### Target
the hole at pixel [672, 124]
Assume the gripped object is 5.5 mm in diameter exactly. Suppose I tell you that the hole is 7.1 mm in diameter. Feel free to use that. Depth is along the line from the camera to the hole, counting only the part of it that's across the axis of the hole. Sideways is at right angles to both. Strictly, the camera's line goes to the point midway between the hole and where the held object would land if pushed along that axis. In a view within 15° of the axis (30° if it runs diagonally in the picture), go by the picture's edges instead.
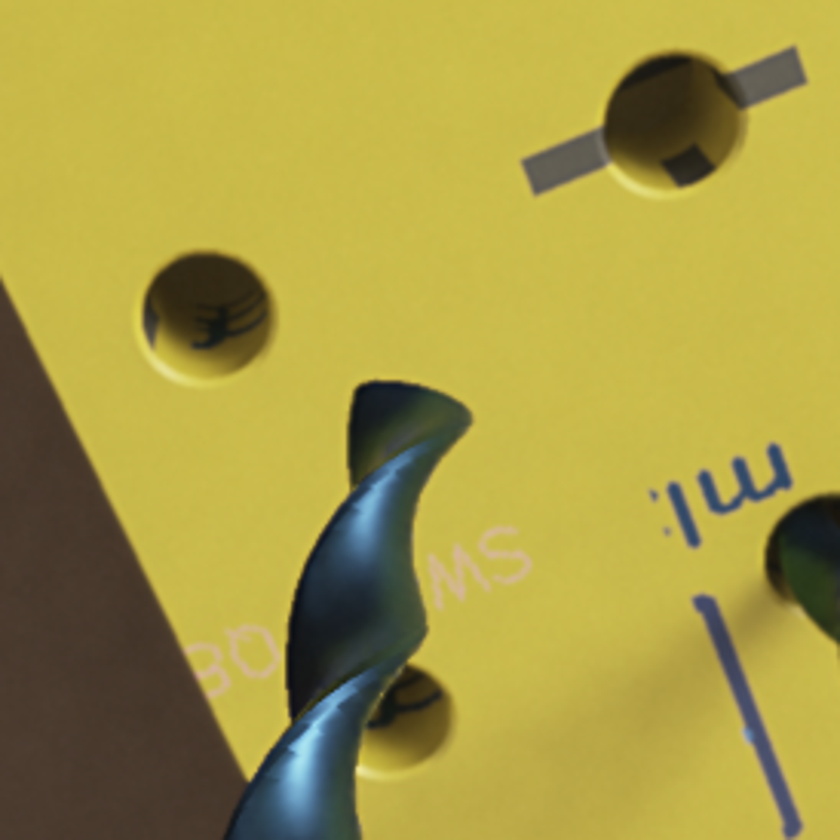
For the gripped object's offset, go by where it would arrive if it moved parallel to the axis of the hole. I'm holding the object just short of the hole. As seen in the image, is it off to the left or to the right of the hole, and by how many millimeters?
To the left, 16.3 mm
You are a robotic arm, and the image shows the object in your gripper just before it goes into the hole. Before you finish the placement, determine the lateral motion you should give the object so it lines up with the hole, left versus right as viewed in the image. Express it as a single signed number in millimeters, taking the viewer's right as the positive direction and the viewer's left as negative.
+16.3 mm
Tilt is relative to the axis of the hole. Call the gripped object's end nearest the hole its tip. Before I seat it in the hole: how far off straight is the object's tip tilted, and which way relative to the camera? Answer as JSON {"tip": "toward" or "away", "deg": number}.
{"tip": "toward", "deg": 11}
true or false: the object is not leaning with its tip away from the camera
true
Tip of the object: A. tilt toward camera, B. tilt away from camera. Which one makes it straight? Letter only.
B
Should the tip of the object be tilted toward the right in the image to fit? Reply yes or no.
no
